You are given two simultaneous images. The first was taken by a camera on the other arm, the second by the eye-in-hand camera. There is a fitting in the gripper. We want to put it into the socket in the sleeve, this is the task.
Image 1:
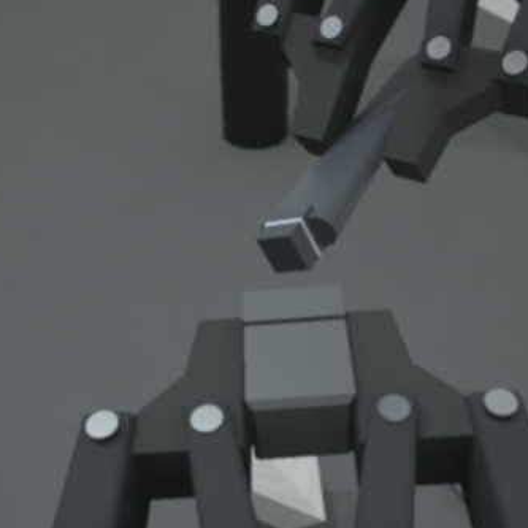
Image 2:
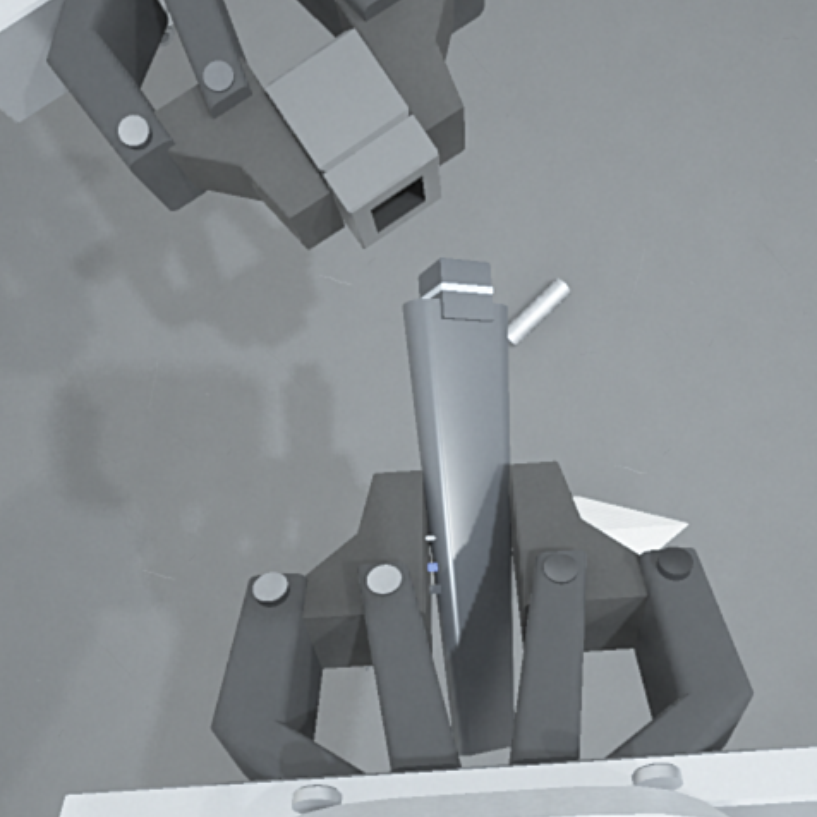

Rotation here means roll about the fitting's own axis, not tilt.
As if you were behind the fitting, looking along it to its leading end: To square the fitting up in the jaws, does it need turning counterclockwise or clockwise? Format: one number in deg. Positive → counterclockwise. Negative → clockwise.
+27
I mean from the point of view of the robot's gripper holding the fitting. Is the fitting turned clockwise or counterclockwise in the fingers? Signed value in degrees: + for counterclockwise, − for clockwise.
-27
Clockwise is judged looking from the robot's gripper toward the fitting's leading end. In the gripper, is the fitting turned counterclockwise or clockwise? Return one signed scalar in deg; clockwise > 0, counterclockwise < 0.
+27
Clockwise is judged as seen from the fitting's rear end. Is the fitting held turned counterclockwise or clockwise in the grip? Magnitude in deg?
27° clockwise
